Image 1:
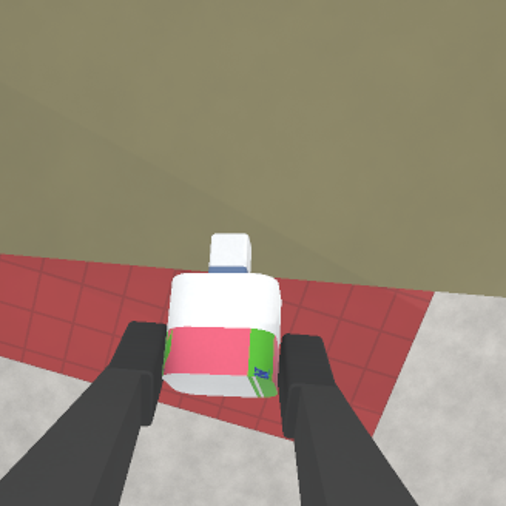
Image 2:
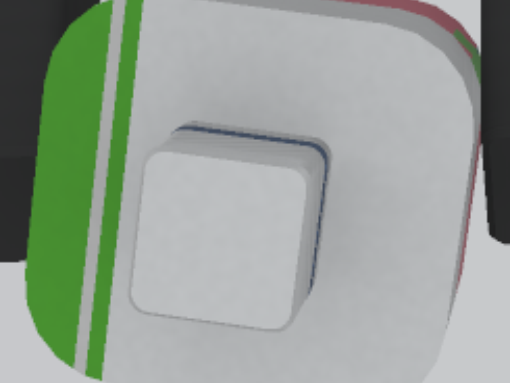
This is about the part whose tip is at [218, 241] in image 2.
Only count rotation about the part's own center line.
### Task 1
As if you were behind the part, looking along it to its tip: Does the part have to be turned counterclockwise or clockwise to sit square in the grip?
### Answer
Clockwise
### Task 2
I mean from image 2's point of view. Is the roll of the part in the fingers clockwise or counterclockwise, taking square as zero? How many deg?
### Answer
10 deg clockwise
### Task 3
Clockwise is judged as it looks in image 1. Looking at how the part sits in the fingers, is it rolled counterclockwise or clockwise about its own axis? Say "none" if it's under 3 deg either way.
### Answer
Counterclockwise
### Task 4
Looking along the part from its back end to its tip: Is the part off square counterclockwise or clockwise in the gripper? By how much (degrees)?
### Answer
10 deg counterclockwise
